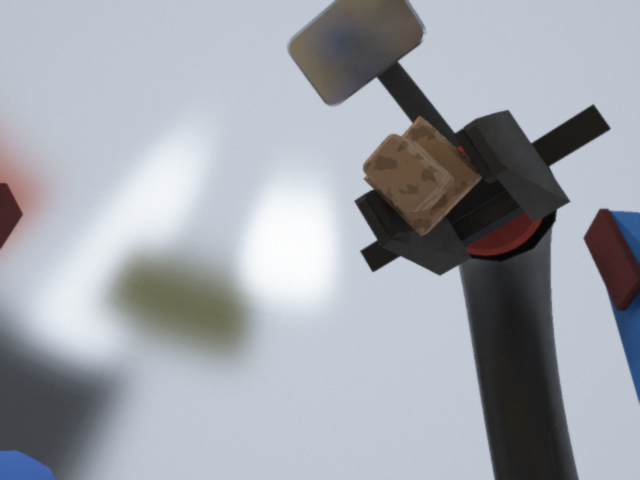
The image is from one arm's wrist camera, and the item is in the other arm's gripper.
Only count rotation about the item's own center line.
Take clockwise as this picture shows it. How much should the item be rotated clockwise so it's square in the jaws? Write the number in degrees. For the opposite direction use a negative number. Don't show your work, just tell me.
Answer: 13.7
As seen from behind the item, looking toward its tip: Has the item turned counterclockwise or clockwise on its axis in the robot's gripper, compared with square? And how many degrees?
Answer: Clockwise, 13.7 degrees
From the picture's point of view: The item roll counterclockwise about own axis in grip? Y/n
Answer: Yes
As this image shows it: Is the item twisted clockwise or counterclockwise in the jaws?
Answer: Counterclockwise
